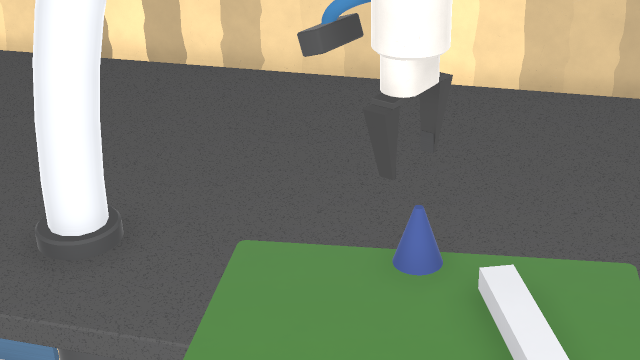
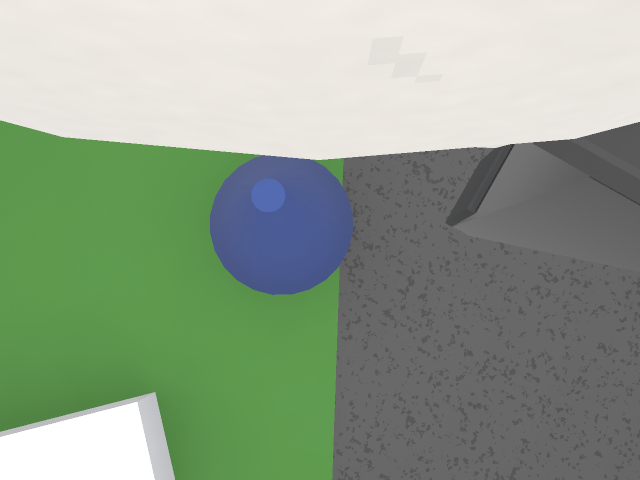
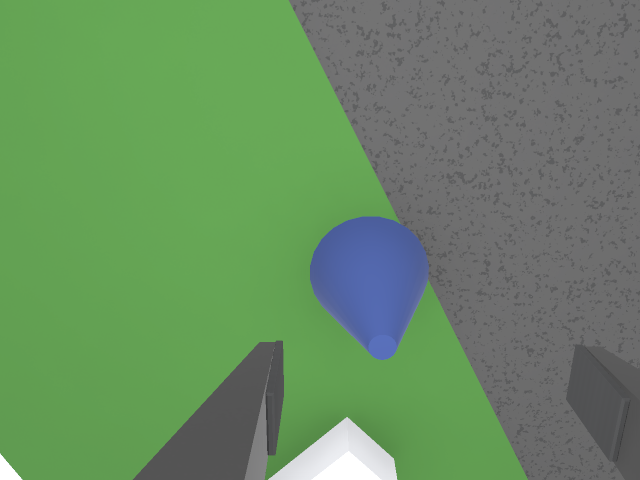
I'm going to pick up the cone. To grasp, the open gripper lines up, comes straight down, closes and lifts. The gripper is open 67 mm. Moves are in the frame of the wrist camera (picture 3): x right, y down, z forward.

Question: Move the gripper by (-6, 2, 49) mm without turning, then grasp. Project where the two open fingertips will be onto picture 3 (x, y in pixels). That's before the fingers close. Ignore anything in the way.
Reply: (276, 338) and (481, 341)

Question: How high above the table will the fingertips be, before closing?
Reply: 56 mm

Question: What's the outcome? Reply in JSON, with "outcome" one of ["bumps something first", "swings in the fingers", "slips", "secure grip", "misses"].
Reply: {"outcome": "secure grip"}
